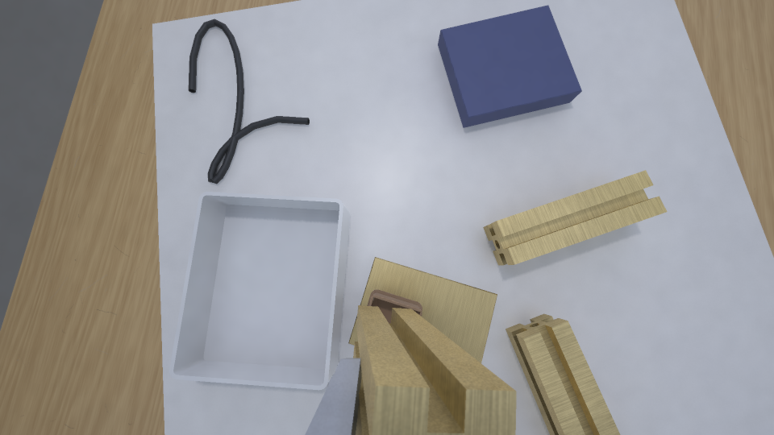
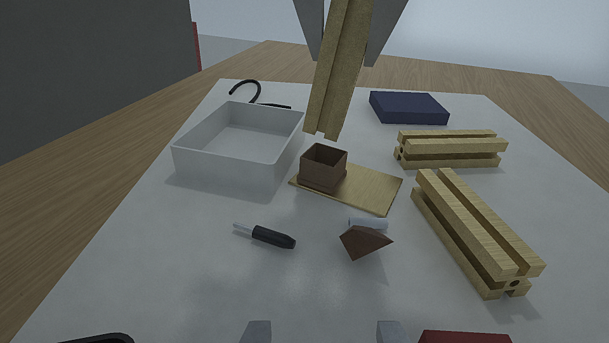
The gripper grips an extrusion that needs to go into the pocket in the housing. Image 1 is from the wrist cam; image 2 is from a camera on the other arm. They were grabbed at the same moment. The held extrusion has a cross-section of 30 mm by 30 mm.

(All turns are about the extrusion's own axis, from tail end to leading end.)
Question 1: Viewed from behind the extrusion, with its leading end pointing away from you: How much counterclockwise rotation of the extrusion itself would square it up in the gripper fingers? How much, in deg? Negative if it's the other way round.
5
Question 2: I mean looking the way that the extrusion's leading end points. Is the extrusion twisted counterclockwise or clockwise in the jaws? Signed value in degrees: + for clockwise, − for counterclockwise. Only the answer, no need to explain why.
5
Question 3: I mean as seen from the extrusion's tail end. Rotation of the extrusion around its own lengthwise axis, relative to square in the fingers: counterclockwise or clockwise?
clockwise
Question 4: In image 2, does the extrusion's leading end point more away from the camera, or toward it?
away
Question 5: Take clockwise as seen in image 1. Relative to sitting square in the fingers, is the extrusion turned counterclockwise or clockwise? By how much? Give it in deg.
5° clockwise
